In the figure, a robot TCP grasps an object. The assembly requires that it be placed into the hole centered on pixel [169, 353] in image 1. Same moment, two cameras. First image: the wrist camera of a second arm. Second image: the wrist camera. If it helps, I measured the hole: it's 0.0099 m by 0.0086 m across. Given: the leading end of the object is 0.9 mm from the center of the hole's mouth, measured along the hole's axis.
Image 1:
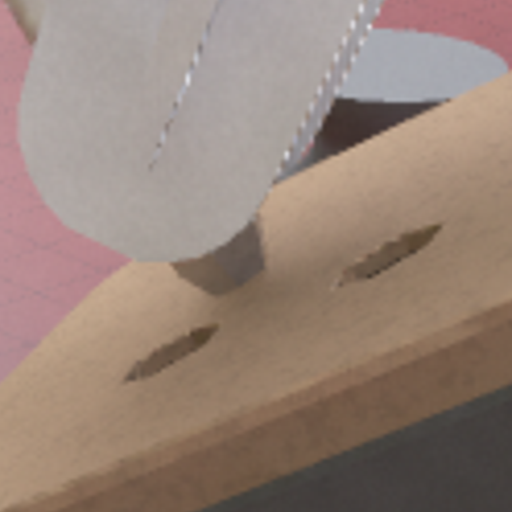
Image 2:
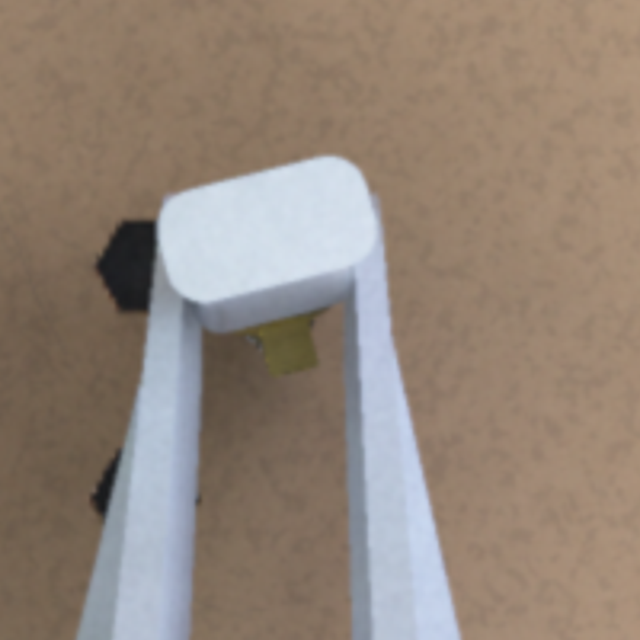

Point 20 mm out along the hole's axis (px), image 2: (129, 248)
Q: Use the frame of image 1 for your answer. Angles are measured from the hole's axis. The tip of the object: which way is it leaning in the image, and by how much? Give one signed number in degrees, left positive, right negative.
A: -4°
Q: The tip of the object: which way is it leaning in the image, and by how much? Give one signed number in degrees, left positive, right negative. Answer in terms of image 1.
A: -4°
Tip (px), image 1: (241, 278)
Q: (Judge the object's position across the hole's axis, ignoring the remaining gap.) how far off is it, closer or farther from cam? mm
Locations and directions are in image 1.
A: farther, 8.7 mm
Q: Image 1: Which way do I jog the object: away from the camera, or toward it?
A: toward
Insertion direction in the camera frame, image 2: [-0.03, 0.12, 0.99]
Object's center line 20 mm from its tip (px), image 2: (271, 277)
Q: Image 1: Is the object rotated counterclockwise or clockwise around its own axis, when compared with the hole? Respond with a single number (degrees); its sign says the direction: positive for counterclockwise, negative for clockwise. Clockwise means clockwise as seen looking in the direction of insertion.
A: +14
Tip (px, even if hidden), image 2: (274, 304)
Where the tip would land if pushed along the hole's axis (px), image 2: (274, 304)
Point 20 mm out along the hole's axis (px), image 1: (49, 144)
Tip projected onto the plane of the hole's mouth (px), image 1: (246, 287)
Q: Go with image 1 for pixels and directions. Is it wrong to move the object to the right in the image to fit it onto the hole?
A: Yes
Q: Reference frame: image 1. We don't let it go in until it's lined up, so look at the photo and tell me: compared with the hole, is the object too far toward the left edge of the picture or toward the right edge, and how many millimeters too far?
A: Toward the right edge, 8.3 mm
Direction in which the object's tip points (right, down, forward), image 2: [0.00, 0.18, 0.98]
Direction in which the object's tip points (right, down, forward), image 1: [0.56, 0.80, 0.20]
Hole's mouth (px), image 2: (147, 265)
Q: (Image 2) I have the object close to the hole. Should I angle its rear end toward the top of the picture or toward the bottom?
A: Bottom
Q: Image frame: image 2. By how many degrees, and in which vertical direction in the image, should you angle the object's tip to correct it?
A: 4° up
